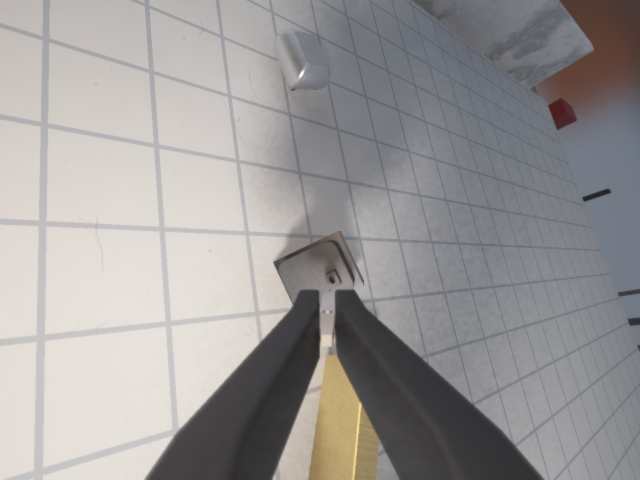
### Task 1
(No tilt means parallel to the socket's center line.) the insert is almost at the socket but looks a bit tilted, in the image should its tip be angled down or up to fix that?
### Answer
its tip should be angled down.
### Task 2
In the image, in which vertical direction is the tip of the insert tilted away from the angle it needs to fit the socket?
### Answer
Up
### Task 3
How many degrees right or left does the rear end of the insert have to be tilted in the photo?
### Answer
5.2° left.
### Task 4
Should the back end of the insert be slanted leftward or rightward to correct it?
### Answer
It should be slanted leftward.
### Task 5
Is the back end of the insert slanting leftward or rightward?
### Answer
It slants rightward.
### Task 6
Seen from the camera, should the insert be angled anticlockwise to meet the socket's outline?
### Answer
Yes
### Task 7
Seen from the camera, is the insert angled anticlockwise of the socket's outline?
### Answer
No
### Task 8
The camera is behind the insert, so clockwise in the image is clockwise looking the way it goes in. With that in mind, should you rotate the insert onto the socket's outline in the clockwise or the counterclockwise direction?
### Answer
Rotate it in the counterclockwise direction.
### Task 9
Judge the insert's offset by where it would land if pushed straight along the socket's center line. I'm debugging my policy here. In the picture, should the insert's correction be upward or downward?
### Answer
Upward
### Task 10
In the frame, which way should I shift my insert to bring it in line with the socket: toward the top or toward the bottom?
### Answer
top
